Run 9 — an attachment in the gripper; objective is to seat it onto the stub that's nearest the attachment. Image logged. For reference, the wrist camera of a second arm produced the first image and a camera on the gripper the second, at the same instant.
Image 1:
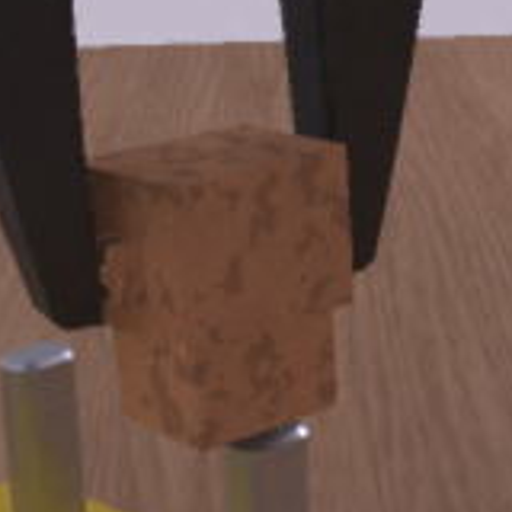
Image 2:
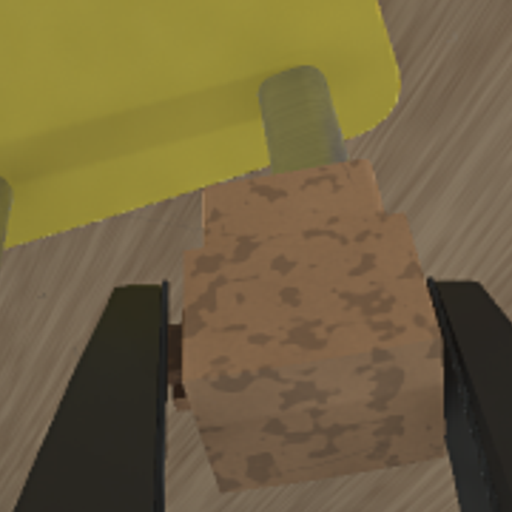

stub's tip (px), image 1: (266, 428)
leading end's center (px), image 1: (230, 409)
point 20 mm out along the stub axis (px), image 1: (261, 283)
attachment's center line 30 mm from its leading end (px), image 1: (210, 184)
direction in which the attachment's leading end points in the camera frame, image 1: [0.07, 0.92, 0.38]
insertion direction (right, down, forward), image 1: [0.02, 0.92, 0.39]
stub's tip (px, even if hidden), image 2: (322, 219)
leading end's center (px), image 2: (295, 226)
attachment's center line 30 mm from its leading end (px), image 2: (319, 397)
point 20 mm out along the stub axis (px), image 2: (346, 325)
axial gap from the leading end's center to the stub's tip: 3.0 mm
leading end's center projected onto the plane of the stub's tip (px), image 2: (292, 212)
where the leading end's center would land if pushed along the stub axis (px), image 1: (231, 430)
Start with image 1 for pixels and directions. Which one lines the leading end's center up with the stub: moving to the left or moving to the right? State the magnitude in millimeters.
right, 4.6 mm
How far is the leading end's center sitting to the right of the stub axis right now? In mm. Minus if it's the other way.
-4.6
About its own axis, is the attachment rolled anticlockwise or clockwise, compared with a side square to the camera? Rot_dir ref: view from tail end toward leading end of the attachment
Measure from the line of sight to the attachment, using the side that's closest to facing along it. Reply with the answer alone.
anticlockwise
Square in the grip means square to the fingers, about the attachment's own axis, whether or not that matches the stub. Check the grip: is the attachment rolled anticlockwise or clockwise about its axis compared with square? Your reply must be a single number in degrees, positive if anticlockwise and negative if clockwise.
12
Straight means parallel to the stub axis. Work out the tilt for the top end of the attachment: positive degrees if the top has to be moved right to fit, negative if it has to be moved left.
+3°
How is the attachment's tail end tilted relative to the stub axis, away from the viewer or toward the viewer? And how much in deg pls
away, 1 degree
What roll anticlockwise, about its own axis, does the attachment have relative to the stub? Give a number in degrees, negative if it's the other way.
-9
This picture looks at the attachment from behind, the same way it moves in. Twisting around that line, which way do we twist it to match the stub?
Counterclockwise.
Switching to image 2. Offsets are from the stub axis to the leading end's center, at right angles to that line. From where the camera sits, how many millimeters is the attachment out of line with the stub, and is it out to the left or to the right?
3.9 mm, to the left
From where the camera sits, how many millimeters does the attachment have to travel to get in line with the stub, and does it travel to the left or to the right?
3.9 mm, to the right
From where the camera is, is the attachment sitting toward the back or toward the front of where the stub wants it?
front
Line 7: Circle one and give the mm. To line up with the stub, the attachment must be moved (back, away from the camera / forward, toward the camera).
Back, away from the camera, 2.6 mm
